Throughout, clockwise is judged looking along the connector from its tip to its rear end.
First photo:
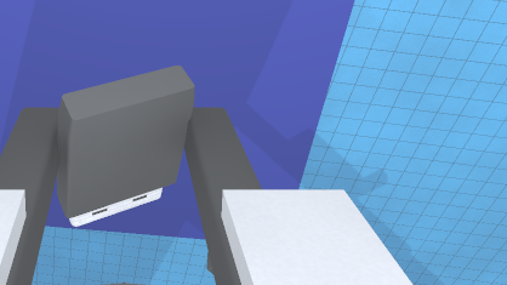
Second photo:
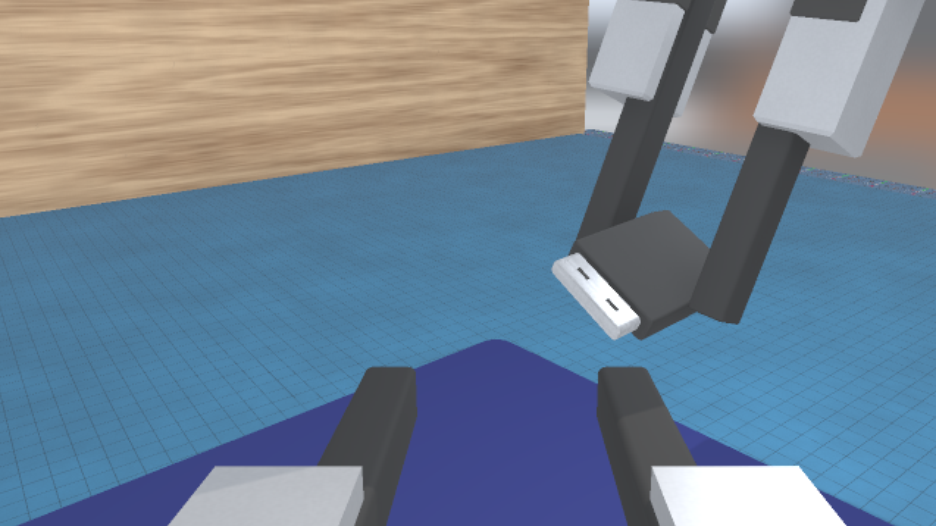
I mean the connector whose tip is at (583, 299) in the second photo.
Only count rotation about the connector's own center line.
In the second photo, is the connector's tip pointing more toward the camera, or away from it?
Toward
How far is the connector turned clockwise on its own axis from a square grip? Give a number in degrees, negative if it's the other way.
23
